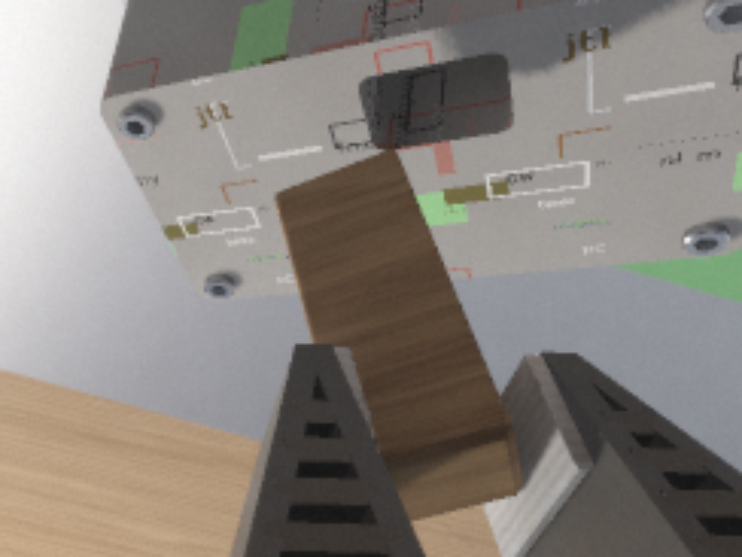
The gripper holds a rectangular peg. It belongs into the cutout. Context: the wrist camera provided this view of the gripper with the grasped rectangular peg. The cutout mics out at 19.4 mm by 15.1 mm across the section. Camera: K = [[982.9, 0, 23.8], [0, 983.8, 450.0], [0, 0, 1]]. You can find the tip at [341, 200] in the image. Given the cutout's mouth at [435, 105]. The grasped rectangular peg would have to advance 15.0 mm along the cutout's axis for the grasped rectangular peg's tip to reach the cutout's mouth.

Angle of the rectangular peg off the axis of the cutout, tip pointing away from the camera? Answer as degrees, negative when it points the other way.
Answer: +13
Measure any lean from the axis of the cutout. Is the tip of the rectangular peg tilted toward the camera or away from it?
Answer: away
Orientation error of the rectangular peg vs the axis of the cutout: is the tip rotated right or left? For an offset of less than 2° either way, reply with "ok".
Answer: Left
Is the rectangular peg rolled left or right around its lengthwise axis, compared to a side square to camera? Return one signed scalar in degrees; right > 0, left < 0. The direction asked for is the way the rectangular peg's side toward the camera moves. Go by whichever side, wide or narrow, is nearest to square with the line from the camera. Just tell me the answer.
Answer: +1
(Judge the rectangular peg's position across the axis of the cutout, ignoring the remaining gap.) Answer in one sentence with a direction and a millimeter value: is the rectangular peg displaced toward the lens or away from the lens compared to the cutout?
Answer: It is displaced 3.1 mm away from the lens.
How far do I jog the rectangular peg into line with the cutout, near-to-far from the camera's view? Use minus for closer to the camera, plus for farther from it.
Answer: -3.1 mm
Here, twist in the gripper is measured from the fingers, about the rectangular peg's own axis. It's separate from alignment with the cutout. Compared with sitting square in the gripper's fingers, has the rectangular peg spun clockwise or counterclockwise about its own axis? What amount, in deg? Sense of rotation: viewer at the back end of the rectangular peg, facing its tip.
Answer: Counterclockwise, 29°
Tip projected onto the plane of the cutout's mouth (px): [351, 122]
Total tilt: 20°
